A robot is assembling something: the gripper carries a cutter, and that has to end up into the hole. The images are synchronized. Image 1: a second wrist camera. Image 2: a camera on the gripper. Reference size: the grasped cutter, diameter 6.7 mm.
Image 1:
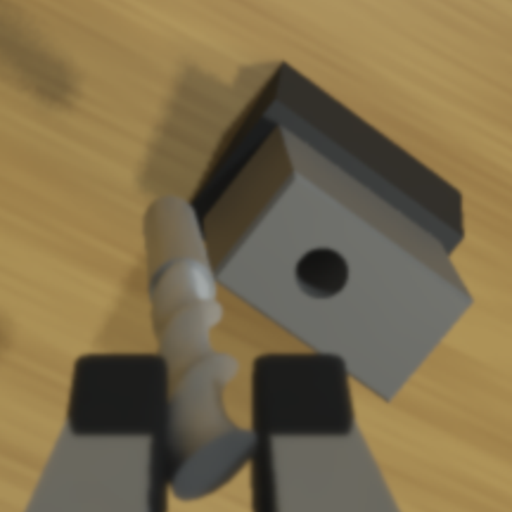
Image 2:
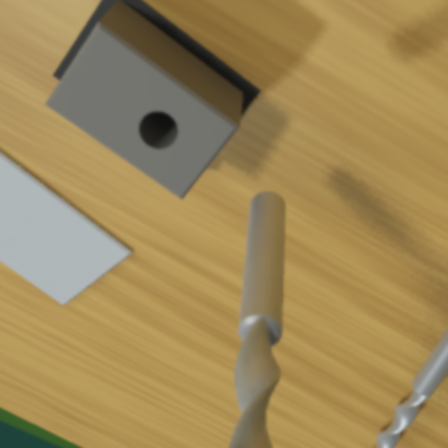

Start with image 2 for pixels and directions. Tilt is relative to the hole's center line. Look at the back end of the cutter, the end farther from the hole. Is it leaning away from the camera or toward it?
Away

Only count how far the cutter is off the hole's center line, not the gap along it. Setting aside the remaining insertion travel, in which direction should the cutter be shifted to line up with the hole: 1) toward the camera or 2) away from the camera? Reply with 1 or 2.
1

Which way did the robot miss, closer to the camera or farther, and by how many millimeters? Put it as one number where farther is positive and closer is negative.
+7.5 mm

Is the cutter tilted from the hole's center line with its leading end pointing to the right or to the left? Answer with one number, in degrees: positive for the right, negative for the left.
0
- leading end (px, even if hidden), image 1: (169, 220)
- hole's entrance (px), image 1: (321, 273)
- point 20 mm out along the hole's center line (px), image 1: (341, 336)
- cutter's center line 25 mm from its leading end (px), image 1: (177, 265)
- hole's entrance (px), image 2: (158, 130)
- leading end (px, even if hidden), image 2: (267, 204)
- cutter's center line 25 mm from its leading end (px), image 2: (263, 286)
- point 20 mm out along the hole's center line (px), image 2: (144, 167)
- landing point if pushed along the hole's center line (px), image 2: (267, 186)
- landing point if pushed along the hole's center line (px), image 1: (168, 197)

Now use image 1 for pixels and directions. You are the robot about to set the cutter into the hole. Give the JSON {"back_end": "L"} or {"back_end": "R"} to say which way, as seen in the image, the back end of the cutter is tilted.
{"back_end": "R"}

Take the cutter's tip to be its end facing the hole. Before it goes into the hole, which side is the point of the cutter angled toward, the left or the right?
It's angled toward the left.
